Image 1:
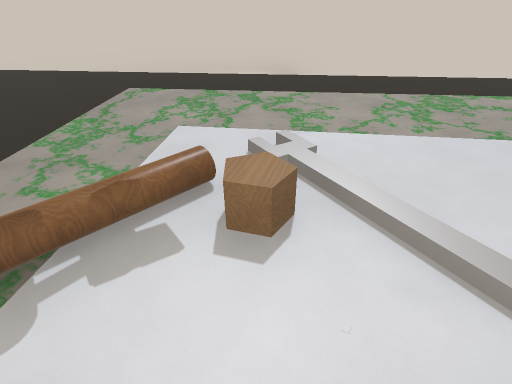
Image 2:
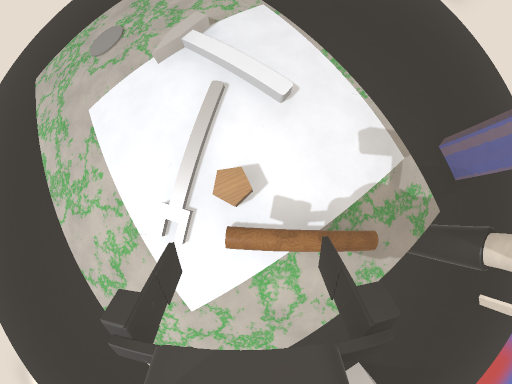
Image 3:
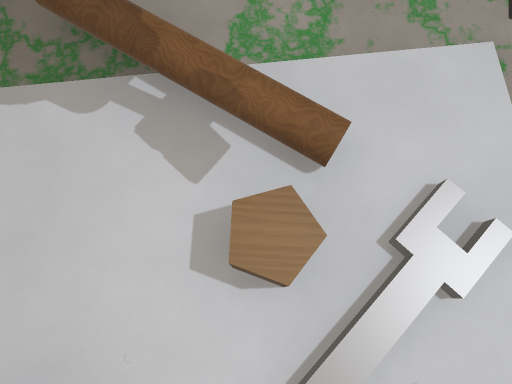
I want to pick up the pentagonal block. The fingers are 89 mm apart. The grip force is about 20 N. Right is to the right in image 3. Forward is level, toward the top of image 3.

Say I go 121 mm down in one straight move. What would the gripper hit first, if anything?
The rod
